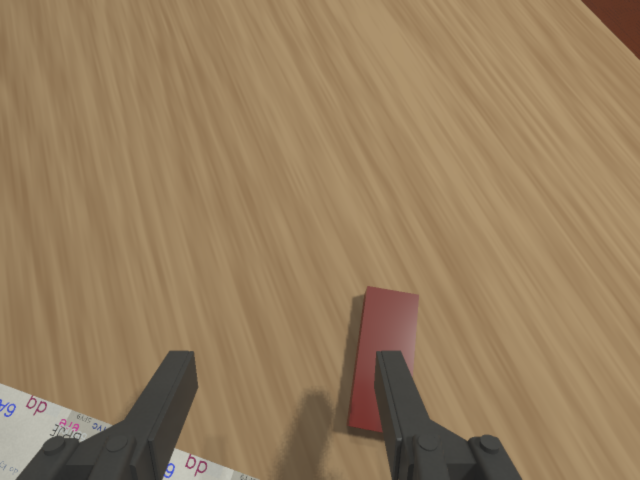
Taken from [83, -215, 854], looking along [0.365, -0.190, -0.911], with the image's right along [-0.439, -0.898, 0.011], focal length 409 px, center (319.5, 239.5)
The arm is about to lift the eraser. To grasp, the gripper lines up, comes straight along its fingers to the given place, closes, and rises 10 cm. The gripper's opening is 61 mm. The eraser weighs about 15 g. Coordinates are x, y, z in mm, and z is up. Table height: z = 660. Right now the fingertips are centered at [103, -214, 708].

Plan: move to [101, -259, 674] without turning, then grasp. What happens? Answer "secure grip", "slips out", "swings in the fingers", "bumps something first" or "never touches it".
secure grip

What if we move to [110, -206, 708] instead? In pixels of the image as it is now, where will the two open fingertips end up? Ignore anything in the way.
[166, 360] and [343, 360]

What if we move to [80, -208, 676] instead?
[223, 441] and [379, 440]

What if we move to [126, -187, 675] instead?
[137, 356] and [281, 356]

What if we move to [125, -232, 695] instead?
[229, 299] and [381, 299]

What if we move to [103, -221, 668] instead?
[236, 373] and [376, 373]

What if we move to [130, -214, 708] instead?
[171, 298] and [338, 298]

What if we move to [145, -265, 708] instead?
[283, 212] and [434, 212]
